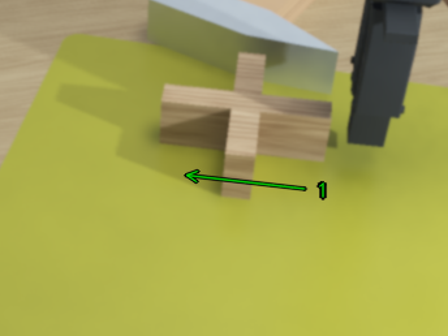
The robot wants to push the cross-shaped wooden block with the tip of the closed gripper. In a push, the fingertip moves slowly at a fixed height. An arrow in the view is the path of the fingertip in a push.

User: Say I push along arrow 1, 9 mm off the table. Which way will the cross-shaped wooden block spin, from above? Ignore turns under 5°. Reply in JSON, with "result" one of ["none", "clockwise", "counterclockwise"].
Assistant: {"result": "clockwise"}
